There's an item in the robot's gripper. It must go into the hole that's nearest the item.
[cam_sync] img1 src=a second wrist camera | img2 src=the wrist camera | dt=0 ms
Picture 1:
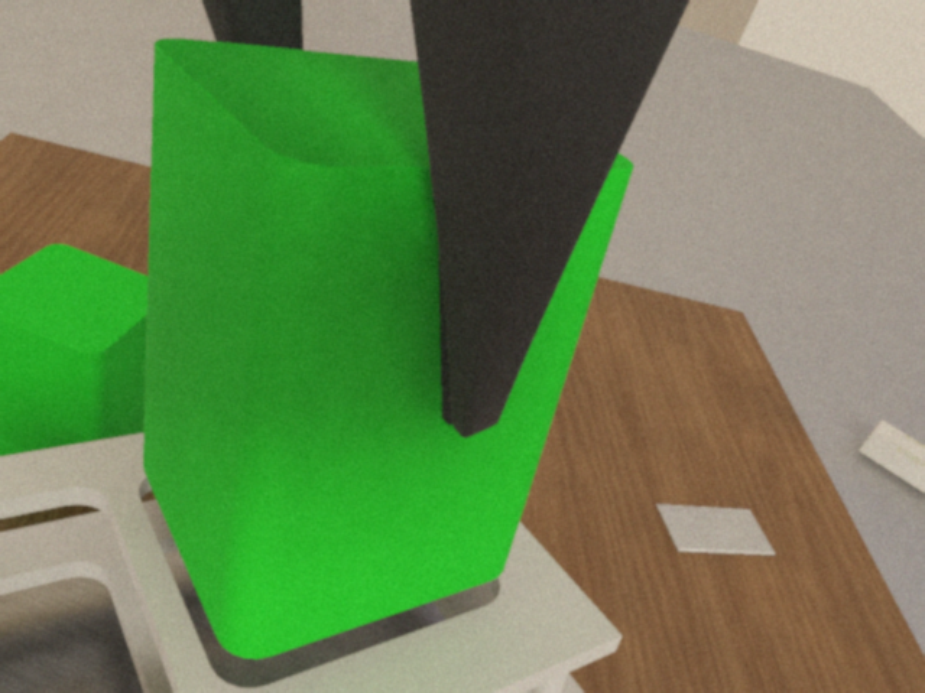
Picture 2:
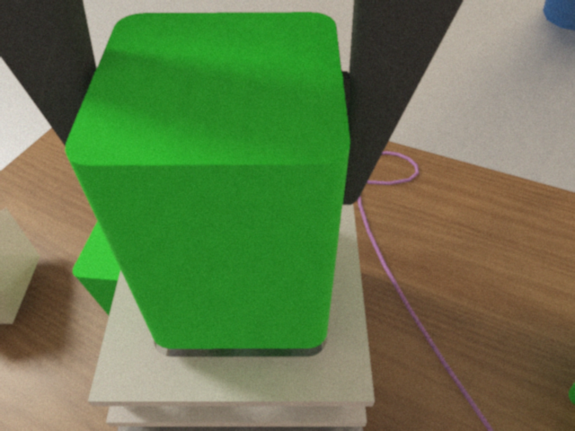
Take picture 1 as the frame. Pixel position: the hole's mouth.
(318, 534)
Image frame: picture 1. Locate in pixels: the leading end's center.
(322, 510)
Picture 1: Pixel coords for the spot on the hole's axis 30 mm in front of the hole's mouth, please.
(344, 370)
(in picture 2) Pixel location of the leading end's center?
(243, 272)
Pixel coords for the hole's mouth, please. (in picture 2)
(244, 281)
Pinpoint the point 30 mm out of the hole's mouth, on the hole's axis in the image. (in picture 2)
(235, 211)
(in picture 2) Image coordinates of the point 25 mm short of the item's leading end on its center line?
(235, 213)
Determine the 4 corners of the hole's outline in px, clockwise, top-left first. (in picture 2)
(175, 219), (320, 219), (328, 357), (150, 357)
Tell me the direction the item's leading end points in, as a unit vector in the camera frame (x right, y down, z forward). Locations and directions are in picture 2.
[0.01, 0.64, 0.77]
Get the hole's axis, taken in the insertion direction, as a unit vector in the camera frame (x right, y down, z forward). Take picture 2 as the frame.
[0.00, 0.64, 0.77]
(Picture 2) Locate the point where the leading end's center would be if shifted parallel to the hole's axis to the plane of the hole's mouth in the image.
(244, 281)
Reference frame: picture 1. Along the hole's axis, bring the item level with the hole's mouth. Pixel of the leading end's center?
(319, 533)
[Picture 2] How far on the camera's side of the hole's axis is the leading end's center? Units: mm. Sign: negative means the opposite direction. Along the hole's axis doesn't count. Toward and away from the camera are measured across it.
0
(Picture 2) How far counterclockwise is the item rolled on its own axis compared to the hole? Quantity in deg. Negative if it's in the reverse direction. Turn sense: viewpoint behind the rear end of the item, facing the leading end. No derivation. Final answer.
0.0
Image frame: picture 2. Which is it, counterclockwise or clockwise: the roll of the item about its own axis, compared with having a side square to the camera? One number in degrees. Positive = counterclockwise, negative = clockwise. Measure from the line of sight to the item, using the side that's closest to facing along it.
-9.5
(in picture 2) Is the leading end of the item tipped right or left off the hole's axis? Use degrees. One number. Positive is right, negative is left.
0.4
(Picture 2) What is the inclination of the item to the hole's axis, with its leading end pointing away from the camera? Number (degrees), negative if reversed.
0.0
